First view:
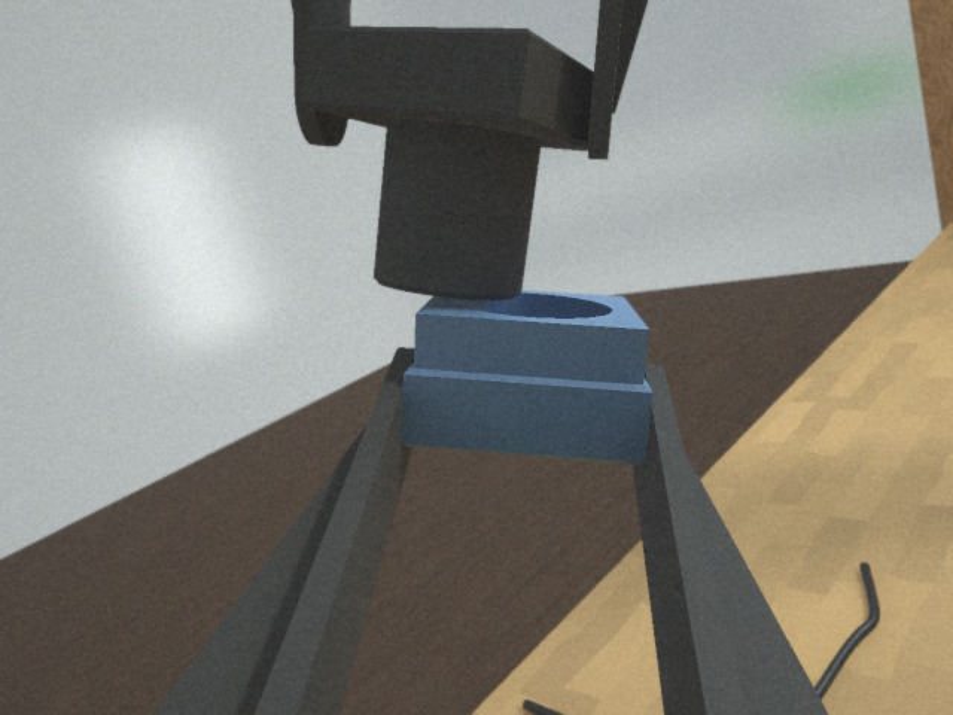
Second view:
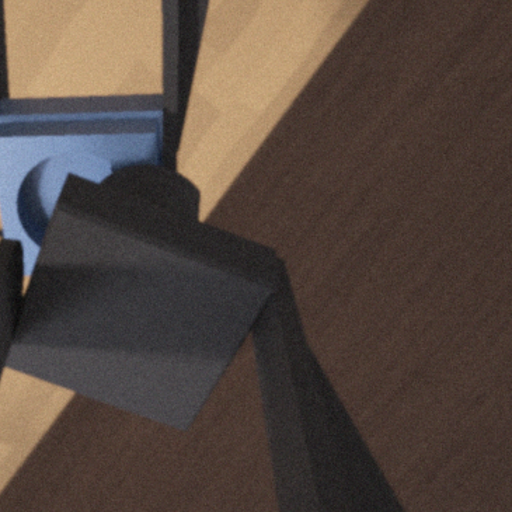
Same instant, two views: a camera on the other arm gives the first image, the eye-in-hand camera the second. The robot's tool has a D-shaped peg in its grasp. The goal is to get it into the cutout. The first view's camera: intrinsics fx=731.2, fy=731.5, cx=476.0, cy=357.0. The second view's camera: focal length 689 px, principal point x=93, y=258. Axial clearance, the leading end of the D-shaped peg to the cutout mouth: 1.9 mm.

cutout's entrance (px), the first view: x=532, y=304
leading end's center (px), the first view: x=444, y=287
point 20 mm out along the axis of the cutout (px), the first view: x=539, y=199
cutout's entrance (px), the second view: x=77, y=209
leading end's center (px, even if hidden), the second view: x=147, y=218
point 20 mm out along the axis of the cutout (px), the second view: x=67, y=252
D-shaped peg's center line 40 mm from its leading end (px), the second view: x=129, y=319
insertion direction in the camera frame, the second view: [0.09, -0.54, 0.84]
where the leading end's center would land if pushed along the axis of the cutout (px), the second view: x=148, y=214
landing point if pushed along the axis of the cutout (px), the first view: x=444, y=297
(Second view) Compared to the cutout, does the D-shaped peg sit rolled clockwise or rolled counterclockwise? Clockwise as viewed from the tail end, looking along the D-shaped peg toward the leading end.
clockwise
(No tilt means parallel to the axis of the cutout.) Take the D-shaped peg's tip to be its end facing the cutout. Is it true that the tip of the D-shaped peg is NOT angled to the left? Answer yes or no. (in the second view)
yes
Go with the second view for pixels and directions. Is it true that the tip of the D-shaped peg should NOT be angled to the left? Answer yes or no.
no
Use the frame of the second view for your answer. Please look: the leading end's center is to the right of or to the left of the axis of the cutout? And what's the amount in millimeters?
right, 17.6 mm
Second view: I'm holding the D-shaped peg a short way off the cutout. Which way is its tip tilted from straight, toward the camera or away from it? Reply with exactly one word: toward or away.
toward
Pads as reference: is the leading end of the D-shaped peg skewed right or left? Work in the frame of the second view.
right
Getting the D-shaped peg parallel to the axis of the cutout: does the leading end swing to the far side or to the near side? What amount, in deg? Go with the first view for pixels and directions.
far side, 1°
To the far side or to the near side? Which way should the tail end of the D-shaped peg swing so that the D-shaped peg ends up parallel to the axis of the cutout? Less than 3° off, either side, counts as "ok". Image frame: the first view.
ok
